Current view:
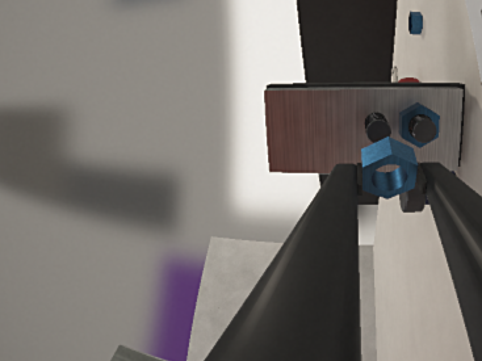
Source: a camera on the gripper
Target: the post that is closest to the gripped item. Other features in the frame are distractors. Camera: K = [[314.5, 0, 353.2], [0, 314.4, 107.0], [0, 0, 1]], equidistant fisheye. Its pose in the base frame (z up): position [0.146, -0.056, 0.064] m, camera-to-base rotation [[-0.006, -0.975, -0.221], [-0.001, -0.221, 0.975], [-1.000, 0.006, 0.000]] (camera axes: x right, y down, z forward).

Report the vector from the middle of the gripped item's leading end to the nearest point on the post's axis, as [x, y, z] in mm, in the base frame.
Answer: [3.8, 0.2, 0.8]
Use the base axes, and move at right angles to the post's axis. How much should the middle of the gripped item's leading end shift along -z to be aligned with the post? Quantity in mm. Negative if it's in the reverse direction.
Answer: -0.8
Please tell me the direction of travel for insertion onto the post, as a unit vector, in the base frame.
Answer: [-0.06, 1.00, 0.00]
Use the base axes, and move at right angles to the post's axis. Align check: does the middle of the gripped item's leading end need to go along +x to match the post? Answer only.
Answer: yes
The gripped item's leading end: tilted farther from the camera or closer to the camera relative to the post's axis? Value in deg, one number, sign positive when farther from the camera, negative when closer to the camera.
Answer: -21
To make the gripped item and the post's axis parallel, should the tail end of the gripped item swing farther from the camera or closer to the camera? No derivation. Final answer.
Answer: closer
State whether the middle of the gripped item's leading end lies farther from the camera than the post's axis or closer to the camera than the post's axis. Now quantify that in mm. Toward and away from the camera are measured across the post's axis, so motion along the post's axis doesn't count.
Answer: farther, 3.9 mm
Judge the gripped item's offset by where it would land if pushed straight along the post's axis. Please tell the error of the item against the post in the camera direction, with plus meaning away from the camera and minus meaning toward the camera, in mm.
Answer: +3.9 mm
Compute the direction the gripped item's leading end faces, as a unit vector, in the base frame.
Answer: [0.31, 0.95, 0.02]
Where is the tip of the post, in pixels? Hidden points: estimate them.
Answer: (378,132)
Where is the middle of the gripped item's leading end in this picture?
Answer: (386,159)
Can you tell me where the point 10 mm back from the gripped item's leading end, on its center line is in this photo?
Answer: (389,177)
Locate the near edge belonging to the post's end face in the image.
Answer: (375,120)
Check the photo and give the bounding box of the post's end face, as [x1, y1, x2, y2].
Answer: [366, 120, 391, 143]
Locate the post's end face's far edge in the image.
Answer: (382,143)
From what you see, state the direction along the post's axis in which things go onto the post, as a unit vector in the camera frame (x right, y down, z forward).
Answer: [0.00, -0.16, 0.99]
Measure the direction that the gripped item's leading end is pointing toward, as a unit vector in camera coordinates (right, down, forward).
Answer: [-0.02, -0.51, 0.86]
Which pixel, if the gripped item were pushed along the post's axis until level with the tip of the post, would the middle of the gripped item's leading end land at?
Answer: (380,140)
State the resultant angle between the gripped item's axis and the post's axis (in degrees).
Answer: 21°
